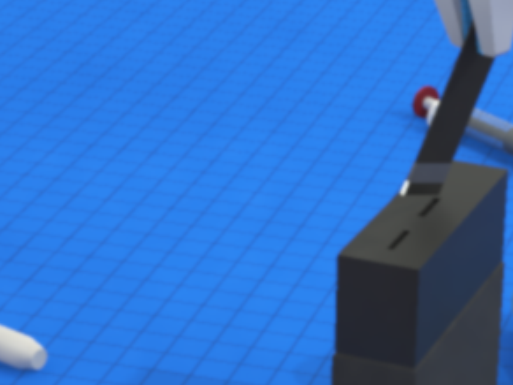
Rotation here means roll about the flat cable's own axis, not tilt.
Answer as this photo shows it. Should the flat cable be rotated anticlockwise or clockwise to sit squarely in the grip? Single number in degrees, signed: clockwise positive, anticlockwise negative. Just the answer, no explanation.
3
